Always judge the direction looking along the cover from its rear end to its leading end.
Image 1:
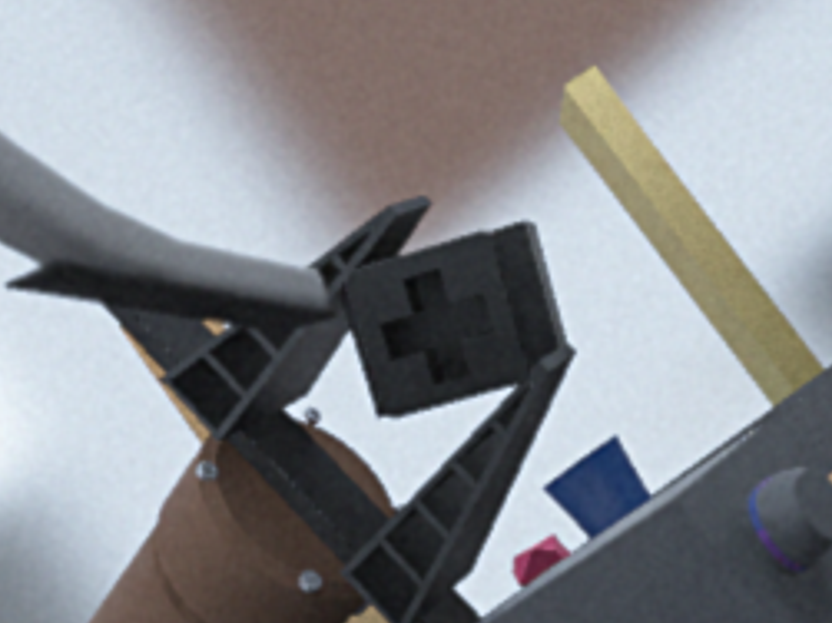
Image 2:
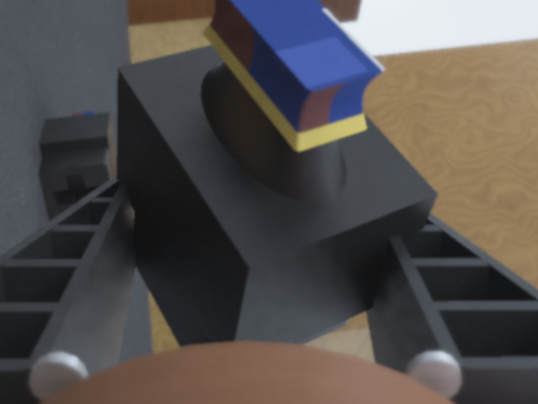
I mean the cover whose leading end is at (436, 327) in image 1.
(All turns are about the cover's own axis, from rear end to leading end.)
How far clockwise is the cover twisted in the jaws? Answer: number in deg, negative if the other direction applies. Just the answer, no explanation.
-29

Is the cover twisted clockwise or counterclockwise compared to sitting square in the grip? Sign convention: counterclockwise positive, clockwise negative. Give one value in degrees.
29
